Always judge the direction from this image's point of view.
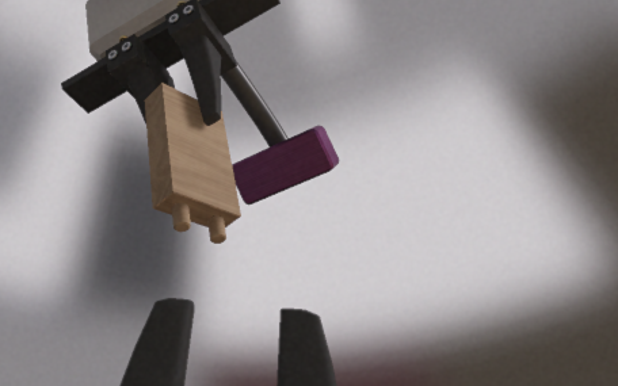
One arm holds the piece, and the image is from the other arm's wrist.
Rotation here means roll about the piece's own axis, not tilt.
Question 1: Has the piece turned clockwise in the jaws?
no
